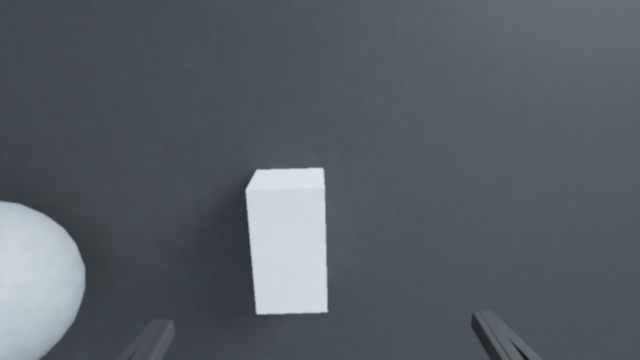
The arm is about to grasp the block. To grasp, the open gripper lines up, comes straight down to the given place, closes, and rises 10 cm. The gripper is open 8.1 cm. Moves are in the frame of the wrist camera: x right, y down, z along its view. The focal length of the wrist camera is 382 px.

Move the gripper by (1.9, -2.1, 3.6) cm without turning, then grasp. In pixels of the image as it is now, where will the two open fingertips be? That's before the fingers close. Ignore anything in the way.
(262, 230) and (482, 224)

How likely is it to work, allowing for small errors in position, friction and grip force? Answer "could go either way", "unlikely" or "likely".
could go either way
